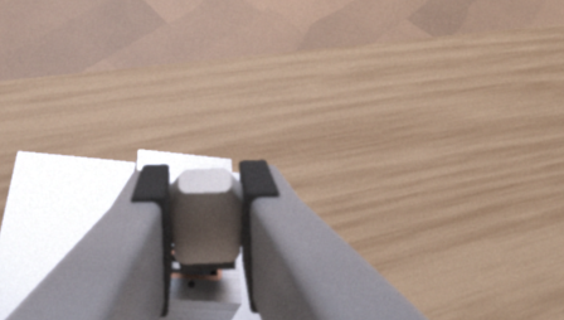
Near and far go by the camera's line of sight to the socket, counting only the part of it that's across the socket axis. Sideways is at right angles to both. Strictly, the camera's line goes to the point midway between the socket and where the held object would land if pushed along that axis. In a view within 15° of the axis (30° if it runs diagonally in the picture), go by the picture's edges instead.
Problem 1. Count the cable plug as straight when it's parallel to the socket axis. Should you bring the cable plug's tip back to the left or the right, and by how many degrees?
The left, 13°

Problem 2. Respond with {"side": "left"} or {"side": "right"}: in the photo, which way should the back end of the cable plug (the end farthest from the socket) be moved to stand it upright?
{"side": "right"}

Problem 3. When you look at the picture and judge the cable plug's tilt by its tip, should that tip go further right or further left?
The tip should go further left.

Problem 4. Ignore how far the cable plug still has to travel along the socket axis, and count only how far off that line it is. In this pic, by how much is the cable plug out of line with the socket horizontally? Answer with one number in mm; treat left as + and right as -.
-3.8 mm

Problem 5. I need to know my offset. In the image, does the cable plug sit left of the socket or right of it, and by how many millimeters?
Right of it, 3.8 mm

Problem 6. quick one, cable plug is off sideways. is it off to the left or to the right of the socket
to the right

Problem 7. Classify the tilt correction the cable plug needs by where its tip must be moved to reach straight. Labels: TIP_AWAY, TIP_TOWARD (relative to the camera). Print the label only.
TIP_TOWARD

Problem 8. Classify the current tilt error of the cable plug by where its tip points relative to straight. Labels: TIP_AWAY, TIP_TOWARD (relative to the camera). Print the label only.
TIP_AWAY

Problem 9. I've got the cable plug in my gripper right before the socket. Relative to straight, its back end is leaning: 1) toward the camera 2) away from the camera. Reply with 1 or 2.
1
